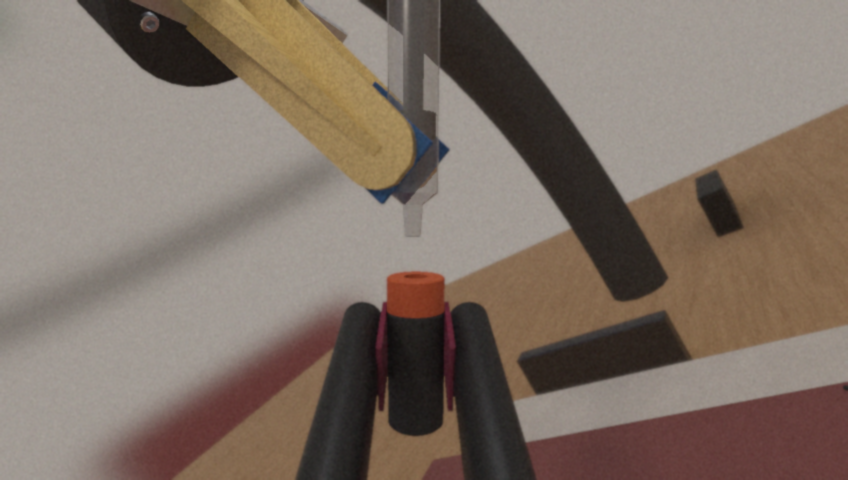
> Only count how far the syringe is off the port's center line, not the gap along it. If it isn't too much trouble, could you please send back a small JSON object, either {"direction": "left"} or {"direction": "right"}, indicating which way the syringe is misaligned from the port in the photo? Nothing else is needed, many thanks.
{"direction": "left"}
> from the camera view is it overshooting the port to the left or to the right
to the left
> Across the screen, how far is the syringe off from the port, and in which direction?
0.7 mm to the left
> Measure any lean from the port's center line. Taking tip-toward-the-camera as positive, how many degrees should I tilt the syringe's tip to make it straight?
-2 degrees
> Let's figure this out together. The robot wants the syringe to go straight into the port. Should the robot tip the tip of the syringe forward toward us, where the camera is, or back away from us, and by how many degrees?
Back away from us, 2 degrees.
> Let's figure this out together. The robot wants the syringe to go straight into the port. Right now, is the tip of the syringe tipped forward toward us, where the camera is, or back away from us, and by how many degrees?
Forward toward us, 2 degrees.
